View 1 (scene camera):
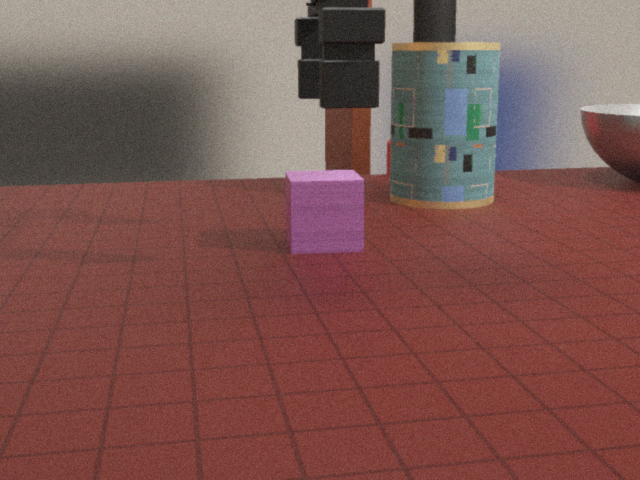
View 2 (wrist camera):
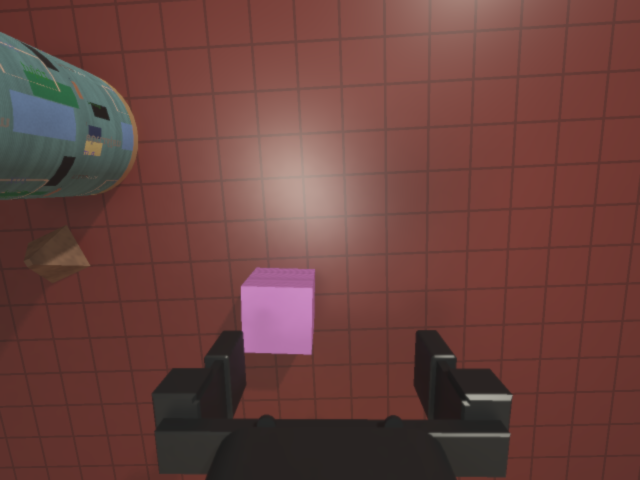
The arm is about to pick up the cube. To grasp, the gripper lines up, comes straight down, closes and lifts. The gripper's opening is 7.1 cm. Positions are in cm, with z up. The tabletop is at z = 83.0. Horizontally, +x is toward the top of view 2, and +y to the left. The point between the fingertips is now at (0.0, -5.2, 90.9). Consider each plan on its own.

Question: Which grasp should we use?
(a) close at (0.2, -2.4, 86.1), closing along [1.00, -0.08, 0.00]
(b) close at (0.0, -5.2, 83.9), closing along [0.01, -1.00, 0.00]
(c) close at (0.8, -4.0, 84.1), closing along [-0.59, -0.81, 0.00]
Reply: (a)

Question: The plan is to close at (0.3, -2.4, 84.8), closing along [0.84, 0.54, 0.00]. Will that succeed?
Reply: Yes

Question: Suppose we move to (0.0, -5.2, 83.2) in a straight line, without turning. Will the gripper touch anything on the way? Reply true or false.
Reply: true

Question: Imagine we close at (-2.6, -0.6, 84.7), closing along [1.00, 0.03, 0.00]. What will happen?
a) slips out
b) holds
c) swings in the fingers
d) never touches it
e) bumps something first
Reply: e

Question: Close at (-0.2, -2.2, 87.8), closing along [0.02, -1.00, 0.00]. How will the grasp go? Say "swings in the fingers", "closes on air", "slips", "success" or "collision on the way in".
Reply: closes on air

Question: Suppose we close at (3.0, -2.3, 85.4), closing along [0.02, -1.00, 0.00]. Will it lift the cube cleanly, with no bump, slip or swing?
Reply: No

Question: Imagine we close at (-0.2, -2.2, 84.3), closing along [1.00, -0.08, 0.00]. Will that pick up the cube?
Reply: Yes.

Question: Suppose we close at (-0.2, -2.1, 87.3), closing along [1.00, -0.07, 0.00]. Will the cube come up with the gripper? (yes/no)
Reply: no

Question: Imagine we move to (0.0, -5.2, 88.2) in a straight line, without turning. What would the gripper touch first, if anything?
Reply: Nothing

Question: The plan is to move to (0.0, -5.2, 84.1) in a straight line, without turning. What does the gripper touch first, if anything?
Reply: The cube
